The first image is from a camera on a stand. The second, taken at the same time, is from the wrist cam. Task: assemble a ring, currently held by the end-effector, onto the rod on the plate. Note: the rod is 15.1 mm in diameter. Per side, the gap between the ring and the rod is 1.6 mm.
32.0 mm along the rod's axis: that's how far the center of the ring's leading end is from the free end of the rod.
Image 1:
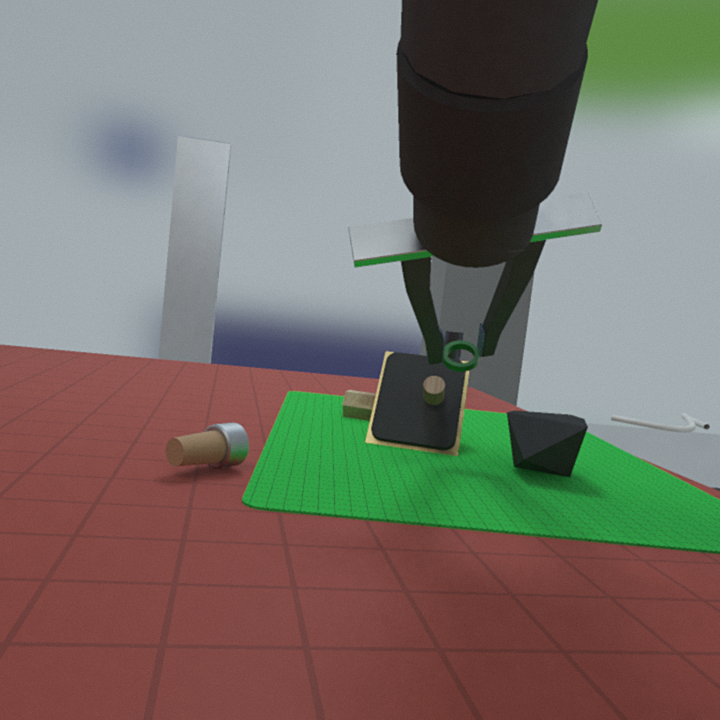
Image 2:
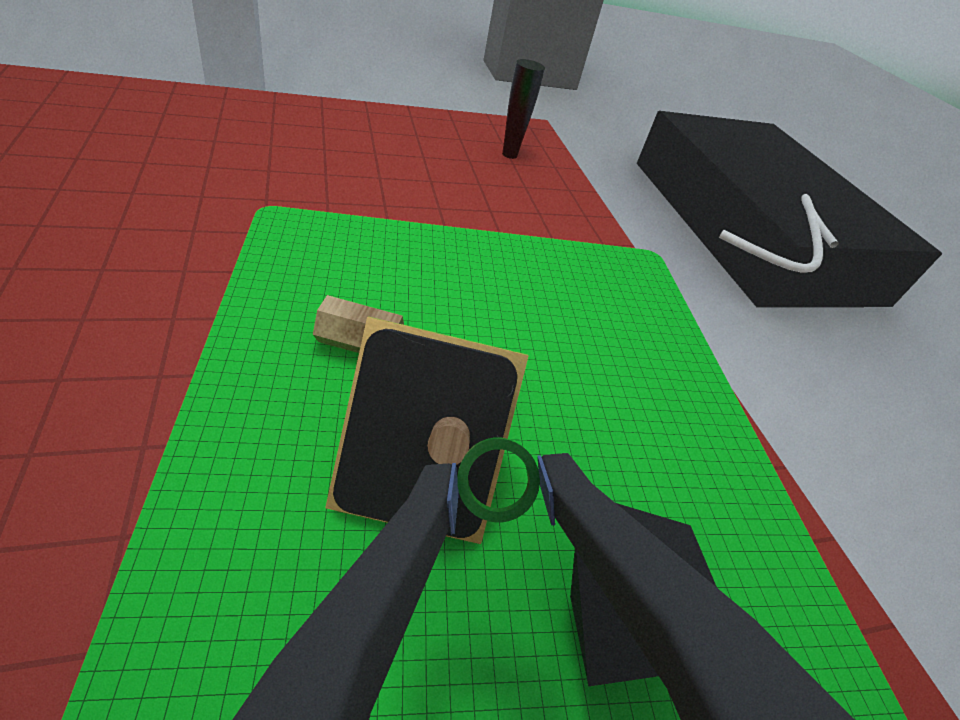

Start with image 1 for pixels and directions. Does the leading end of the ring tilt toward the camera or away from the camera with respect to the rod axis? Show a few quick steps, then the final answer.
If it were straight, the ring would be seen about 35° from end-on
It's seen about 45° from end-on
Its rear end leans 45 - 35 = 10° away from the camera, so its leading end points toward the camera
=> toward
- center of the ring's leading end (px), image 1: (460, 359)
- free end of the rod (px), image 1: (434, 384)
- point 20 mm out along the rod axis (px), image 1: (434, 369)
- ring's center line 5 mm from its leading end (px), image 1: (460, 353)
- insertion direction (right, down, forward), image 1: [0.07, 0.57, 0.82]
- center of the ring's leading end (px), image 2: (497, 477)
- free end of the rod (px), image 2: (448, 446)
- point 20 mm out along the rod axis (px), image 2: (444, 462)
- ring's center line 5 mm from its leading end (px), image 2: (498, 480)
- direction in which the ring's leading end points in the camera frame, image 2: [0.00, 0.07, 1.00]
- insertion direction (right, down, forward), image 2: [0.00, -0.11, 0.99]
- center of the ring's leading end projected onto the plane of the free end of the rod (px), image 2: (495, 449)
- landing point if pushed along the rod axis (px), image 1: (458, 384)

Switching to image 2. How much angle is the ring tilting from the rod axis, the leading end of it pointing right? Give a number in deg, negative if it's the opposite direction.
1
